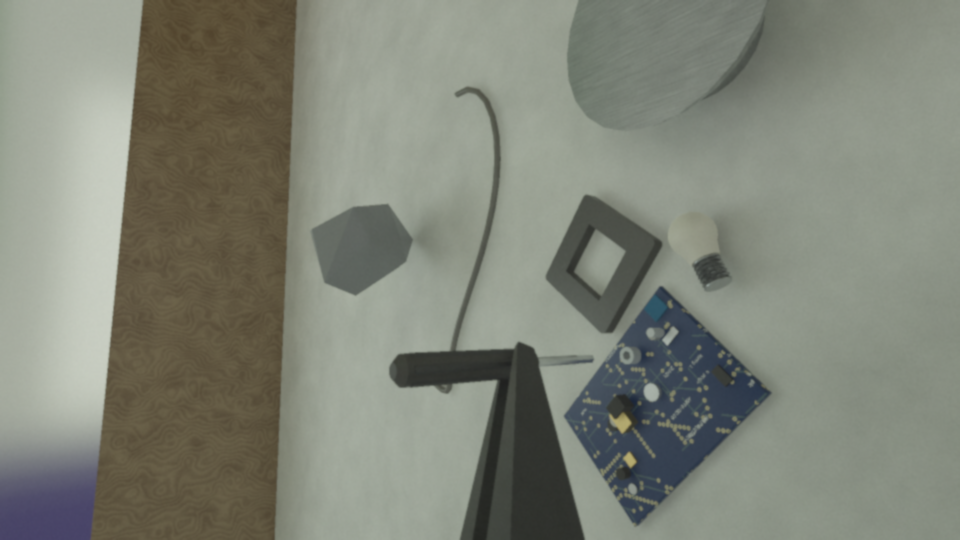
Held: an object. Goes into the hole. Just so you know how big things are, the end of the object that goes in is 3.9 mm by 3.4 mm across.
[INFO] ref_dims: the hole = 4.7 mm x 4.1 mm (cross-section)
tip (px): (591, 358)
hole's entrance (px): (626, 355)
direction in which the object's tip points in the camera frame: [0.79, 0.06, 0.61]
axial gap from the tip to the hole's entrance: 28.8 mm
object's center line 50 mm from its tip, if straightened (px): (499, 362)
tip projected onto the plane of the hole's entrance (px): (633, 356)
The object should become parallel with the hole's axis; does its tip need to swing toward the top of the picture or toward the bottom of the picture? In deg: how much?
down, 1 degree
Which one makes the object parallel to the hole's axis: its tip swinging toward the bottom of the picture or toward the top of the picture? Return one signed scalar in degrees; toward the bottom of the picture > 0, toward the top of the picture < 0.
1
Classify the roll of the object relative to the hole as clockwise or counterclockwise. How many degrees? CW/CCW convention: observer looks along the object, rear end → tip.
Hard to tell from this view: probably between 6 degrees counterclockwise and 41 degrees counterclockwise. I'd look again from closer, or from another side.
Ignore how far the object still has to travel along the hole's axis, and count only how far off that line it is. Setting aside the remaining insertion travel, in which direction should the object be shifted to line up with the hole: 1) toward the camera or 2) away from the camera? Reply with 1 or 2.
2
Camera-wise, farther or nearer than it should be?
Nearer
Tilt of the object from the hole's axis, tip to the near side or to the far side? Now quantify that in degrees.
far side, 1 degree
